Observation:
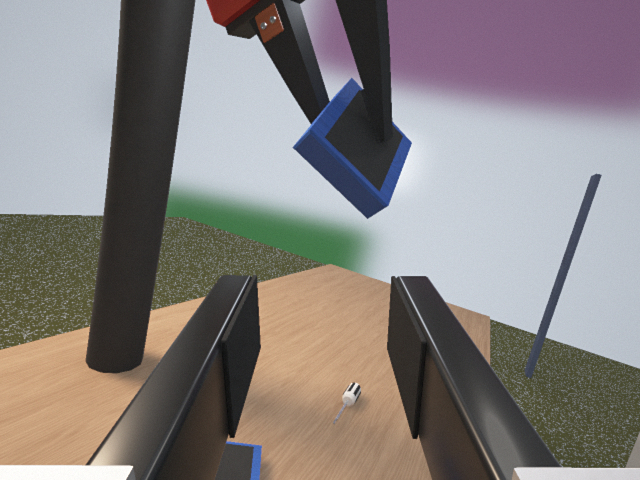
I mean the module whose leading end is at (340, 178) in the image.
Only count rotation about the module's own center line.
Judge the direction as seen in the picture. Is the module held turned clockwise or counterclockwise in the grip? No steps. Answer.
counterclockwise
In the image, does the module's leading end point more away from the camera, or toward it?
toward
